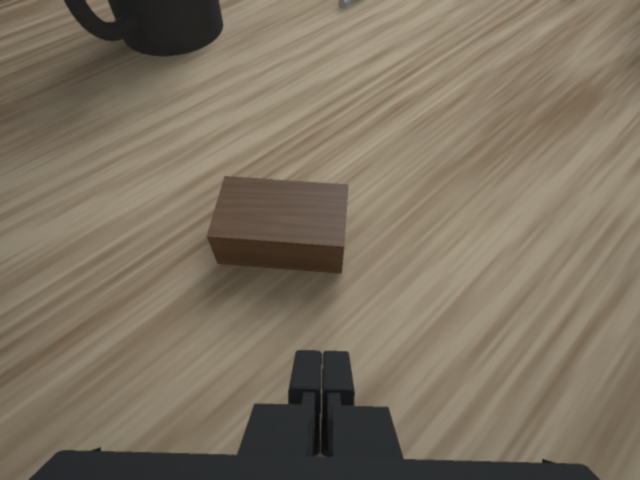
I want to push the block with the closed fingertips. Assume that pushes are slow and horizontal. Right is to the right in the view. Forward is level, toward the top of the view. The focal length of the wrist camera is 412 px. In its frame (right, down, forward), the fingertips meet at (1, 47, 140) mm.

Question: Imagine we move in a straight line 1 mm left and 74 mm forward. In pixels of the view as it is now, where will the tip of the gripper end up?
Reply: (319, 208)

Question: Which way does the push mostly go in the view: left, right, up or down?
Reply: up

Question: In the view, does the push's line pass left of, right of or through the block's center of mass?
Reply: Right of it

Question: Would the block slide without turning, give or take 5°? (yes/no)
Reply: no
